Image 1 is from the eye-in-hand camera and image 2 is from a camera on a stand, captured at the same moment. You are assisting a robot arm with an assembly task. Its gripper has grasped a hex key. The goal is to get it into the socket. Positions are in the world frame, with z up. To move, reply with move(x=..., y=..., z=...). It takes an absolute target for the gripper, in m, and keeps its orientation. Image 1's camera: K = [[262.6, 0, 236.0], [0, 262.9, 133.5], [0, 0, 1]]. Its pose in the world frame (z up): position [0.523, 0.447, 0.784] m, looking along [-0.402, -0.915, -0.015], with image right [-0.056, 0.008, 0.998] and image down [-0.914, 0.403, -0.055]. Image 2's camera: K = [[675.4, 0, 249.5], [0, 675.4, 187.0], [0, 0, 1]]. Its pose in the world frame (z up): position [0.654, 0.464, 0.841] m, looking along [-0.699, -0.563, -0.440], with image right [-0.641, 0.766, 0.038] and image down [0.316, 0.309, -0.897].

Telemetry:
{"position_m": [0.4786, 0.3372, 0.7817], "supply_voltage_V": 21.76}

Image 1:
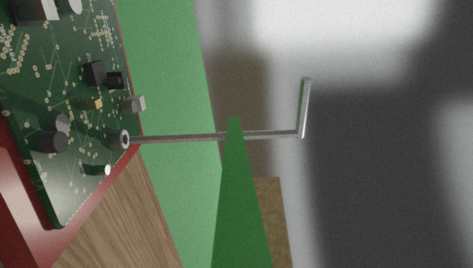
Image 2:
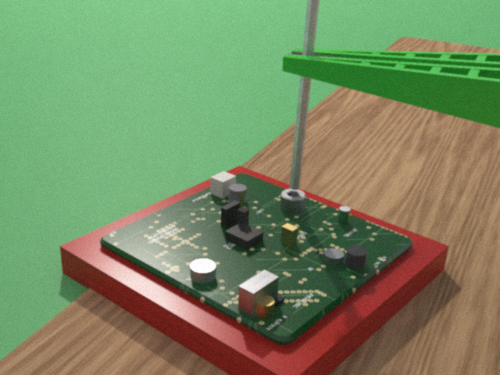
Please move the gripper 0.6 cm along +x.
move(x=0.4846, y=0.3372, z=0.7817)

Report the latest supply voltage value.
21.76 V
